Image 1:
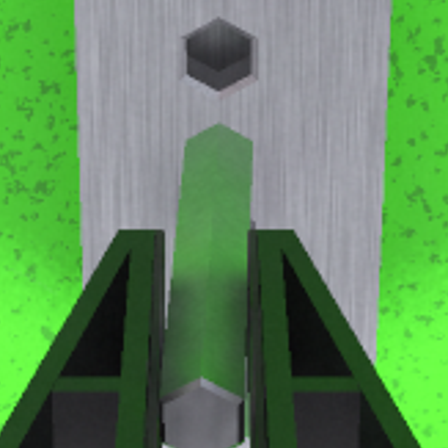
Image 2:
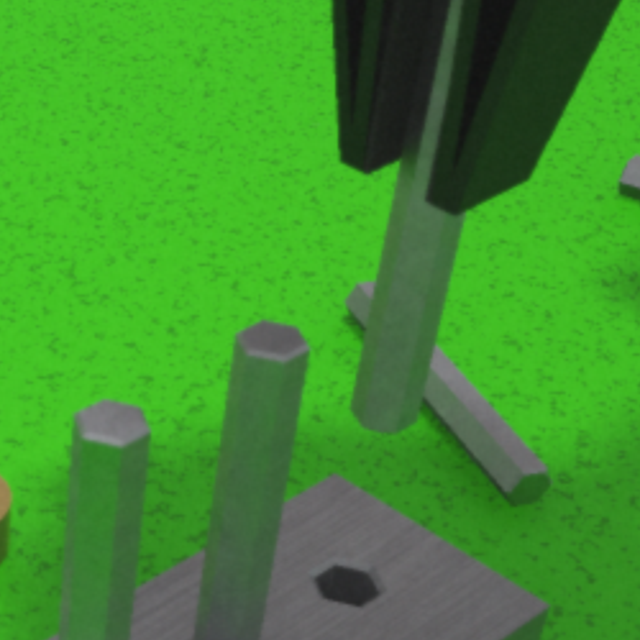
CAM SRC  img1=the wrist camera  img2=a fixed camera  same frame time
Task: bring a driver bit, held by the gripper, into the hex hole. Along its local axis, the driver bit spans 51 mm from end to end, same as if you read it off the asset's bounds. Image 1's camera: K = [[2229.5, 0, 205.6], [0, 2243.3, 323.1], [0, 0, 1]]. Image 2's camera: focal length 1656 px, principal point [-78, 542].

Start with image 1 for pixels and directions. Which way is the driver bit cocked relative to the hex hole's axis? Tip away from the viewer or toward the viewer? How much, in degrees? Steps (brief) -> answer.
If it were straight, the driver bit would be seen about 26° from end-on
It's seen about 22° from end-on
Its rear end leans 26 - 22 = 4° toward the viewer, so its tip points away from the viewer
=> 4 degrees away

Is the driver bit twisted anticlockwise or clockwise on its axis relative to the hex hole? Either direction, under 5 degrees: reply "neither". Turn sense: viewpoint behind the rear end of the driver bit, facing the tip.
neither

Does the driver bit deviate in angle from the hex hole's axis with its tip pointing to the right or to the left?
right
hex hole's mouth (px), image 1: [218, 59]
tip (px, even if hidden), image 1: [219, 157]
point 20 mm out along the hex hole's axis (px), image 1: [219, 143]
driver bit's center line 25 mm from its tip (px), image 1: [211, 270]
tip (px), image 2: [382, 419]
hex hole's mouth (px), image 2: [347, 581]
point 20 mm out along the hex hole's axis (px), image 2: [376, 445]
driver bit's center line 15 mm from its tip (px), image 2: [409, 296]
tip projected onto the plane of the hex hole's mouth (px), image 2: [347, 580]
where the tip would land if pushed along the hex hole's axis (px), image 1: [218, 58]
